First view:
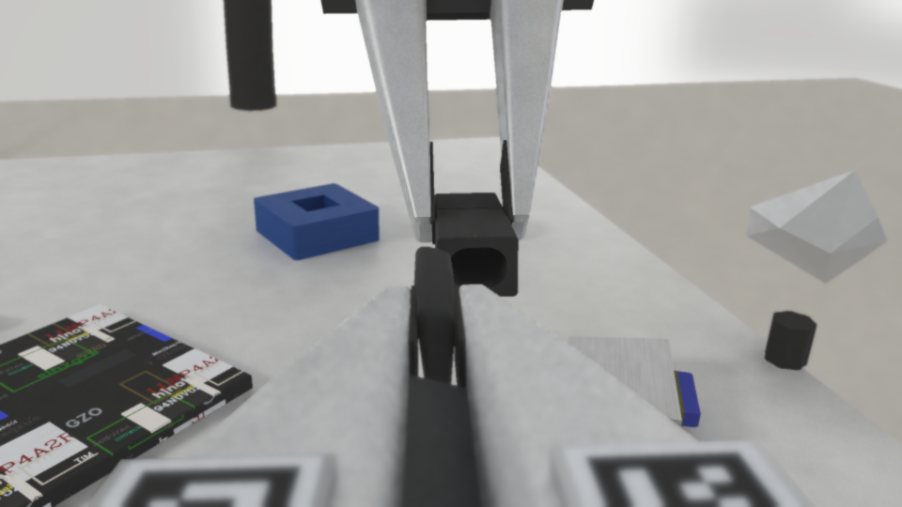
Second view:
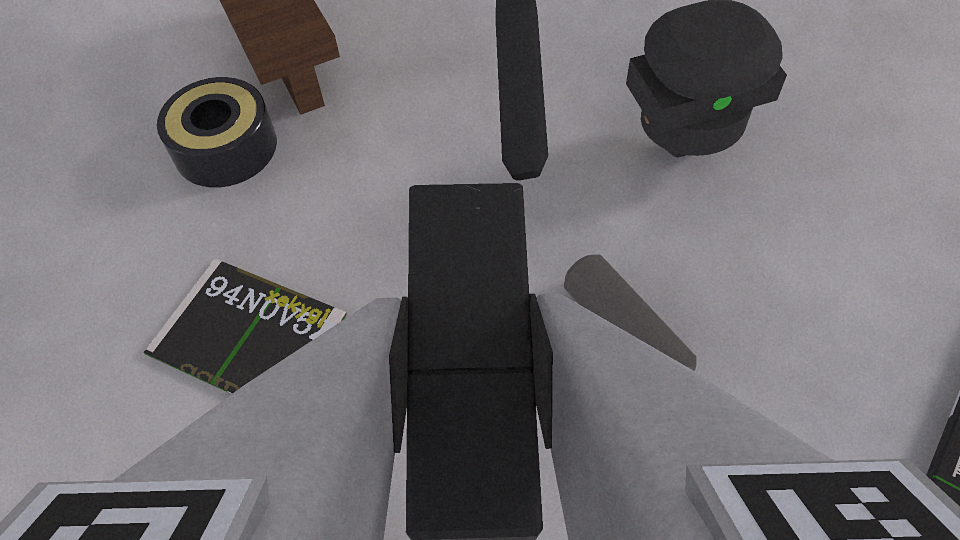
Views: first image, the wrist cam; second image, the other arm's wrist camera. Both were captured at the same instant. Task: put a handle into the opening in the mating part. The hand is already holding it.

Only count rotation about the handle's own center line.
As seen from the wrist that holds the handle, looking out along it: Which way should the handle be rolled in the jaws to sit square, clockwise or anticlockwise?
Anticlockwise
